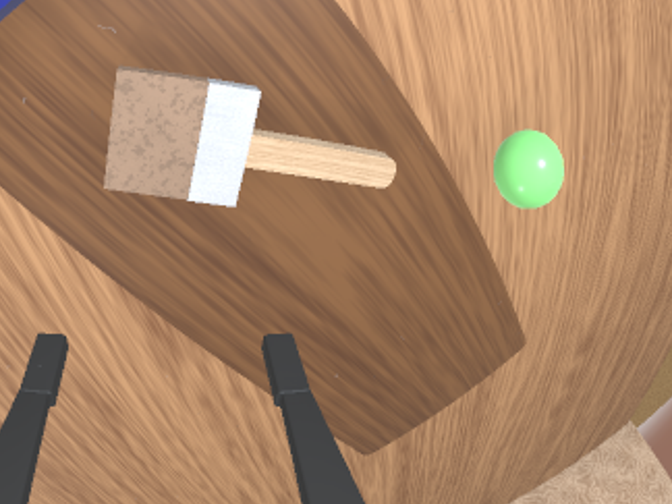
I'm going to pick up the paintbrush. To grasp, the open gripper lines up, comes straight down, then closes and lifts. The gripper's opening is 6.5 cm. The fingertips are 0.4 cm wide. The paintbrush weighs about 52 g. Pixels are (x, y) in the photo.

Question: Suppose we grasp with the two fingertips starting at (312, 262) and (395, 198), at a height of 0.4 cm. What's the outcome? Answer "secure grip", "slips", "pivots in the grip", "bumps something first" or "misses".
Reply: misses
